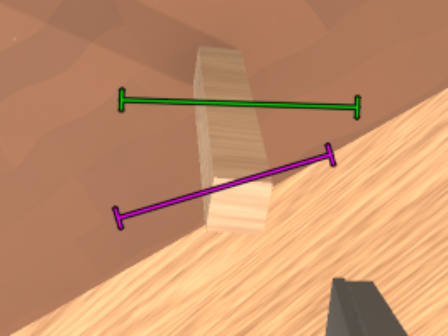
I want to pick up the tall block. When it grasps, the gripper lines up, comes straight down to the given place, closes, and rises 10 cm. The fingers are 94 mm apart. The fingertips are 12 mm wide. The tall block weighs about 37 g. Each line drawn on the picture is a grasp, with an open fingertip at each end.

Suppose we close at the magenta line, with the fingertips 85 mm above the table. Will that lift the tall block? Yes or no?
No
